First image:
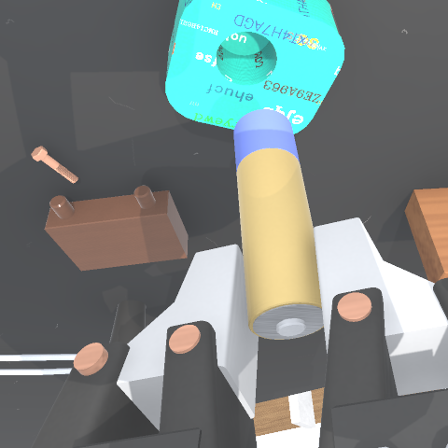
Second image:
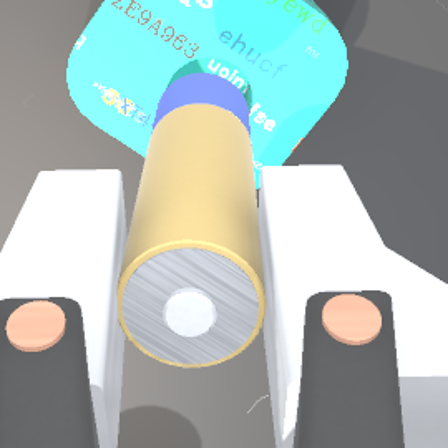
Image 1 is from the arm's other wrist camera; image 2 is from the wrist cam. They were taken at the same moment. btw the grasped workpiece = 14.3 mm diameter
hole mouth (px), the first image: (246, 59)
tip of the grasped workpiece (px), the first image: (263, 132)
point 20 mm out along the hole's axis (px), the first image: (251, 108)
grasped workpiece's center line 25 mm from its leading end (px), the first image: (274, 211)
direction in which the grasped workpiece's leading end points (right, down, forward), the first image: [-0.13, -0.76, 0.63]
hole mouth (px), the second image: (208, 100)
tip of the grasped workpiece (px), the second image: (202, 116)
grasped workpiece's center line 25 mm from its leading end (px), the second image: (197, 189)
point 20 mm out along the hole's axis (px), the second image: (210, 138)
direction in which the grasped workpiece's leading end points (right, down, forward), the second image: [0.03, -0.37, 0.93]
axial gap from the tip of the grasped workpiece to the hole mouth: 23.4 mm
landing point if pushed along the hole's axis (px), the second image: (202, 74)
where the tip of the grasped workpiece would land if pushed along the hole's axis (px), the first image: (256, 73)

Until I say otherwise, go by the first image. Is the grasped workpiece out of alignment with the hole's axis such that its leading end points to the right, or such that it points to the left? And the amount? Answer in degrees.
1 degree left

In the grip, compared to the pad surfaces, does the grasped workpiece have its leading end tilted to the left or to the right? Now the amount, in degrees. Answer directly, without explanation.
3 degrees left

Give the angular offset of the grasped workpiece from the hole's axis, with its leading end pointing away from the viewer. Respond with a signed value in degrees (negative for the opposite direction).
2

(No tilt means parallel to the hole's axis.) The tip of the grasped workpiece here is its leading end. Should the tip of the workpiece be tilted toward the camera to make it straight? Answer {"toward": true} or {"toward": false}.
{"toward": true}

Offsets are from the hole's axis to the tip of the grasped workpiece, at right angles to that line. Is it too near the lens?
No

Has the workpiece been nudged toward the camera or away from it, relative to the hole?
Away from it
